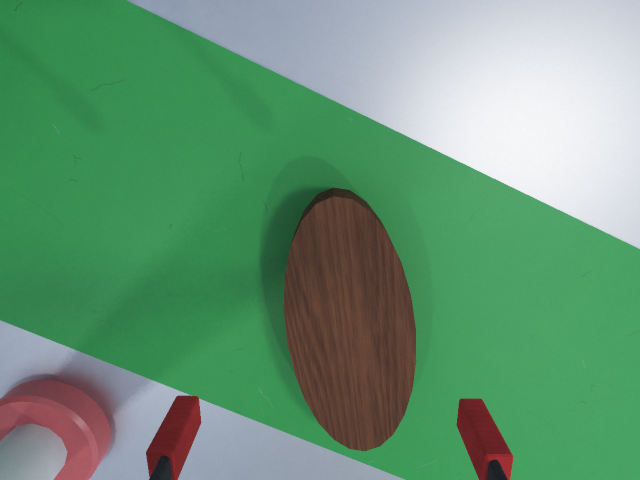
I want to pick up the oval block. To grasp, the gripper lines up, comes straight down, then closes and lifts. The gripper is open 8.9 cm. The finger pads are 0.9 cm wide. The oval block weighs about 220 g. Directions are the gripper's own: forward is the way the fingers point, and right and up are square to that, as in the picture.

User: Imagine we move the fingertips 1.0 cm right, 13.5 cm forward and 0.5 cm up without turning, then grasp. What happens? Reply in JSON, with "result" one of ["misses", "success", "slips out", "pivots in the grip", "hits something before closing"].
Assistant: {"result": "success"}

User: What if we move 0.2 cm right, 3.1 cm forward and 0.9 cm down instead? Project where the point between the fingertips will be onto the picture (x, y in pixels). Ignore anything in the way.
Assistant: [333, 380]

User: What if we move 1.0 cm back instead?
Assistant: [328, 430]

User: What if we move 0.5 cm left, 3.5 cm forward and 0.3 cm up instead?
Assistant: [317, 350]

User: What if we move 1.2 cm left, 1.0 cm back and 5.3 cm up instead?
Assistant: [287, 277]

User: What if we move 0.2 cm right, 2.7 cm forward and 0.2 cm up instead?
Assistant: [334, 362]
